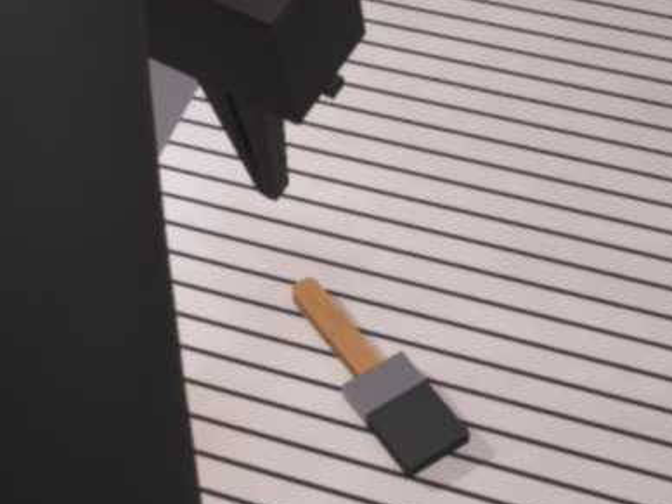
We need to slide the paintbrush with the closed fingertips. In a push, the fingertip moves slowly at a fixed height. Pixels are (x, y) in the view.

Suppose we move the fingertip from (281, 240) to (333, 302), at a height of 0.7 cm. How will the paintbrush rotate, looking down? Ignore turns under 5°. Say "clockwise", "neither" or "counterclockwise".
neither
